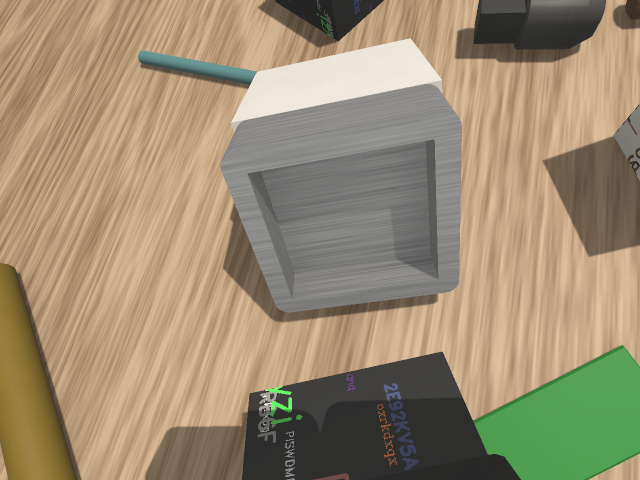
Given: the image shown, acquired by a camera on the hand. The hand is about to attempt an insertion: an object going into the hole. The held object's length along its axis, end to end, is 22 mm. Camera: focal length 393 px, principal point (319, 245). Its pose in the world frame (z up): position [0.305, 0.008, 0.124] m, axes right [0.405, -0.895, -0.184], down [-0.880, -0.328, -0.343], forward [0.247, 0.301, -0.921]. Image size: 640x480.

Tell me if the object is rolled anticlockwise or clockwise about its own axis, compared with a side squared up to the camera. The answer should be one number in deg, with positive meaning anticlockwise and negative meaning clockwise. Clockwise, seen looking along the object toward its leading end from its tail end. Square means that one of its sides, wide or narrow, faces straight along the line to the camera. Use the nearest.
4

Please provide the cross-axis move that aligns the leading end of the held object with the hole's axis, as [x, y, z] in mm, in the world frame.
[16.4, 4.2, 27.8]

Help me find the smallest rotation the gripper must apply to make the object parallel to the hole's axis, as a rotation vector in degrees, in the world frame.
[-1, -6, -6]

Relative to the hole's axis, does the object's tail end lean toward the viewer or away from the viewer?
Toward

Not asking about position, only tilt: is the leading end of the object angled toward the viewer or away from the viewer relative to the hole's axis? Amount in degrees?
5 degrees away

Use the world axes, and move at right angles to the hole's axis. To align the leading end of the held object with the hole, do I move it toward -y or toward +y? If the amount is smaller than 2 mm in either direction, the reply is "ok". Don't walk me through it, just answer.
+y

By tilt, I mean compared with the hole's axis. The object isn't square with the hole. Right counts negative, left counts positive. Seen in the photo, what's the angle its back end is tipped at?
-6°

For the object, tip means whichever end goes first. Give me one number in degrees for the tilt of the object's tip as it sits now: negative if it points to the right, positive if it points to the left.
+6°

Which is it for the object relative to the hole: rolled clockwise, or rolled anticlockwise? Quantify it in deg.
1 degree anticlockwise

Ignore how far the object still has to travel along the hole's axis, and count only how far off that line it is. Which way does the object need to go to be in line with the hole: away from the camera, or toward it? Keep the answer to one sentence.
It needs to go toward the camera.

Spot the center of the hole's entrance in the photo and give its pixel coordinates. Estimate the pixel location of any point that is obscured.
(352, 231)

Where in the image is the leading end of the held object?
(361, 427)

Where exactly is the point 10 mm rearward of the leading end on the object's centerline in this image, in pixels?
(369, 471)

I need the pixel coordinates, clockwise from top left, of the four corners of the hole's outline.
(247, 173), (434, 139), (438, 279), (292, 298)

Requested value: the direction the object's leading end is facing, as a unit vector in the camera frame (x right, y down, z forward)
[-0.07, -0.54, 0.84]

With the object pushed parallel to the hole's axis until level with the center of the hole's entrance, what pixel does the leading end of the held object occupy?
(354, 317)
